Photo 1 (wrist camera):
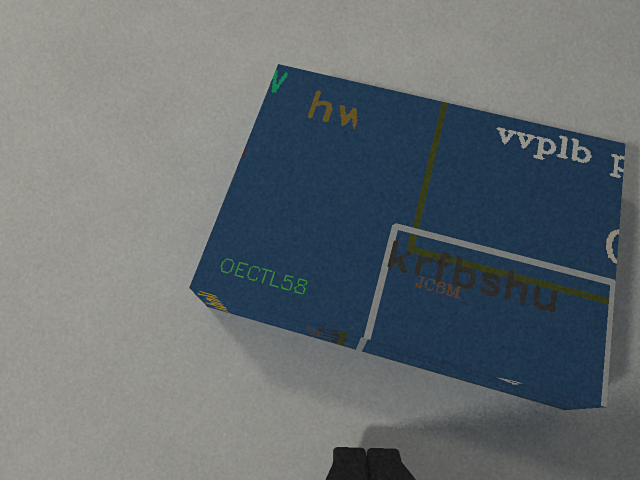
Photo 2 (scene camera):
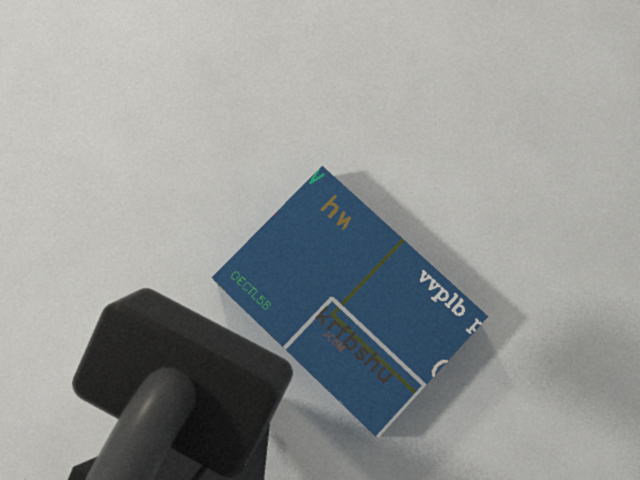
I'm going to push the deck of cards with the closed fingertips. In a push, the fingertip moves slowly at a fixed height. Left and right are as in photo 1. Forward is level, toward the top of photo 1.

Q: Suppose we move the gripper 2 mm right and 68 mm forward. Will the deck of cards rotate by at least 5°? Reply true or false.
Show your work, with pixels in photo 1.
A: The push goes from [365, 466] to [365, 199].
In photo 1, it goes mostly up.
The center of mass is at [412, 226].
The push's line passes left of the center of mass.
Pushing up, left of the center of mass, turns it clockwise.
Answer: true

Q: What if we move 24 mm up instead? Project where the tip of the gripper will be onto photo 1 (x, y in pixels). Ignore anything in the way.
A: [376, 476]

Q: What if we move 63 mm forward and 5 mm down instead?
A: [356, 225]

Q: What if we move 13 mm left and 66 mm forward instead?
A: [312, 207]
